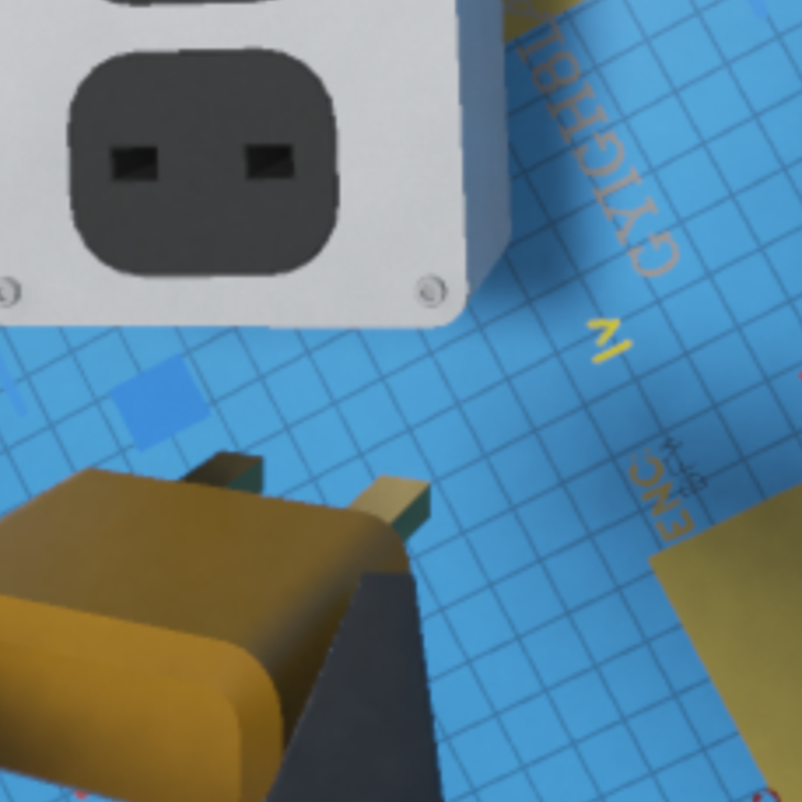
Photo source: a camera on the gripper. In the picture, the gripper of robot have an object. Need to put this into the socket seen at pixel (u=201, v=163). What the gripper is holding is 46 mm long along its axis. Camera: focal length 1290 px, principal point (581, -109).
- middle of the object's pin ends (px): (324, 480)
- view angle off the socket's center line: 26 degrees
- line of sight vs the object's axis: 38 degrees
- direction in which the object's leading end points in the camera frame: [0.32, 0.00, 0.95]
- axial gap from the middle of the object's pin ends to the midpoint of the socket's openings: 41.8 mm
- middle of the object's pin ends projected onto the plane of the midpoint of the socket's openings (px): (415, 357)
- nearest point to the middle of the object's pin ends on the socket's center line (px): (57, 232)

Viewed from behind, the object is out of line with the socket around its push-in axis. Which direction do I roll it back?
Counterclockwise

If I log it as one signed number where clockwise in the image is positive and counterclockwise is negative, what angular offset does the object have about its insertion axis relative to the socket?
2°

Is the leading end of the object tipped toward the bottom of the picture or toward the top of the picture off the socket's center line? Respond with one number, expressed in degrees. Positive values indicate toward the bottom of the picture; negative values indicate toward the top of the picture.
0

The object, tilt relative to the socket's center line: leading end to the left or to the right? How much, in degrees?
right, 11 degrees

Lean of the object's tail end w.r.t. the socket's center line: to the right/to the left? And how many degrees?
left, 11 degrees

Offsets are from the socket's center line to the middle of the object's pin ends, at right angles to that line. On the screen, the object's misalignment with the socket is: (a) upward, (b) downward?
(b) downward

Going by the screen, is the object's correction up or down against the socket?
The correction is up on the screen.
